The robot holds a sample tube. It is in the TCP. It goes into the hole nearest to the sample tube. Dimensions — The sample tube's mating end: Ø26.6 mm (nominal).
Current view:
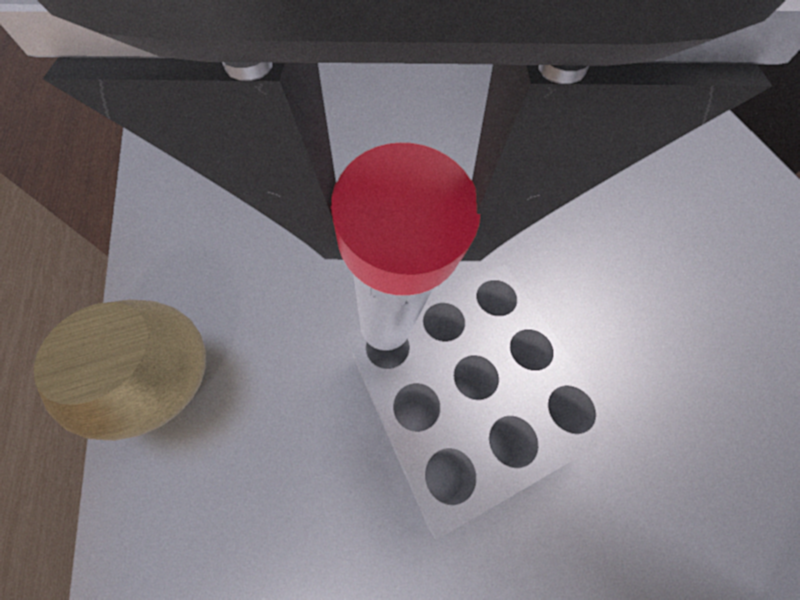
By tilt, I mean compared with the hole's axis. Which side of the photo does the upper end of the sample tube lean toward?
The right.
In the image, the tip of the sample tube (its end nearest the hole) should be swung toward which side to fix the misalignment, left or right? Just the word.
right
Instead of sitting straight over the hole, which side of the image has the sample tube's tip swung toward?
Left
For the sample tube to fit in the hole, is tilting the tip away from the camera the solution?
No
